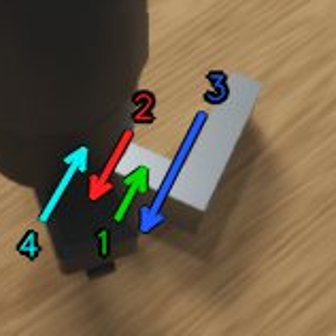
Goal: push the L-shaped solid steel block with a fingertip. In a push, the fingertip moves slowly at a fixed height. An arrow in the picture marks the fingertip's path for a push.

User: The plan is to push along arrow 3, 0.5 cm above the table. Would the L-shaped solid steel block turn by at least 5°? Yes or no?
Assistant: No
